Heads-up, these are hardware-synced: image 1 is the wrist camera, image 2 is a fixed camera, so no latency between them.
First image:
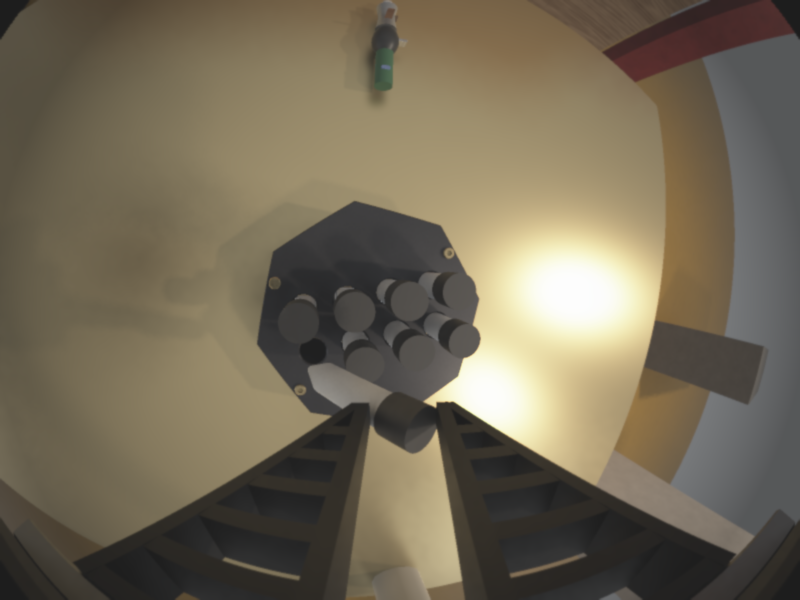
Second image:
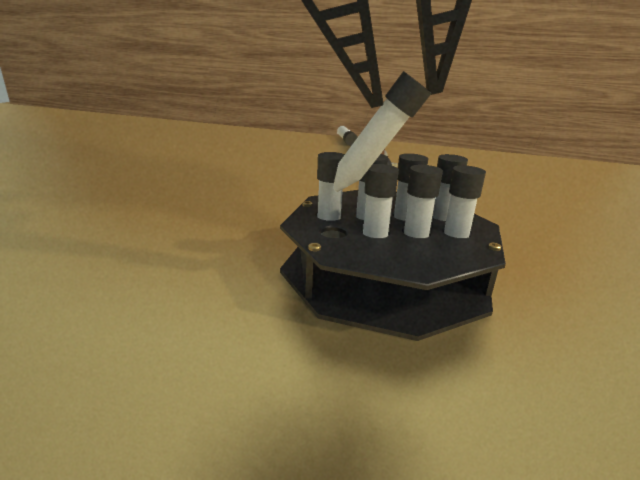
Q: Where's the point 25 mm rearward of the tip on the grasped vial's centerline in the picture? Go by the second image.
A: (369, 145)
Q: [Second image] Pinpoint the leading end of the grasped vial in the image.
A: (335, 189)
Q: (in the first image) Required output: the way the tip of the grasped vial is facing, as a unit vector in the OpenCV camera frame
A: [-0.73, -0.13, 0.67]
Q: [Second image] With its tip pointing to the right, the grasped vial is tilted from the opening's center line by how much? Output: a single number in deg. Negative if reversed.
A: -32
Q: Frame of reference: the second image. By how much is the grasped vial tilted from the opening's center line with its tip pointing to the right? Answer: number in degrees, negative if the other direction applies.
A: -32
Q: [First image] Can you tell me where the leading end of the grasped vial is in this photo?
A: (311, 369)
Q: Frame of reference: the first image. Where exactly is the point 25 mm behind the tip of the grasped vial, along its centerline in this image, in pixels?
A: (349, 392)
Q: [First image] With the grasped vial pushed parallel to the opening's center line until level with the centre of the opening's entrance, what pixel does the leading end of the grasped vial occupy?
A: (312, 353)
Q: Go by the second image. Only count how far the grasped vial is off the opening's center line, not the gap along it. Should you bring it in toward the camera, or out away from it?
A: Out away from it
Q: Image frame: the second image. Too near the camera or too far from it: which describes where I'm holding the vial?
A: Too near the camera.
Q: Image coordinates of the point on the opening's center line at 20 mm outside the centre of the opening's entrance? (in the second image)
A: (336, 191)
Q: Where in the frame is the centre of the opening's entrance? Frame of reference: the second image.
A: (333, 231)
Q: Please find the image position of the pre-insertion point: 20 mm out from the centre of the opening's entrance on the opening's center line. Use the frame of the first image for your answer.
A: (311, 366)
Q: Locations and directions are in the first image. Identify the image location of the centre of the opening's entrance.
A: (312, 351)
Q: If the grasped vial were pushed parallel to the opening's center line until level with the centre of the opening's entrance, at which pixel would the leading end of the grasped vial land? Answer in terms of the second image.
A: (332, 232)
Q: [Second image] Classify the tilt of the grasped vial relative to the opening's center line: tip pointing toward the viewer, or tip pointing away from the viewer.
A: Away
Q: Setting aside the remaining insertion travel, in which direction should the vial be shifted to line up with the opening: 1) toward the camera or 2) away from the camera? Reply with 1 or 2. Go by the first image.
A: 1
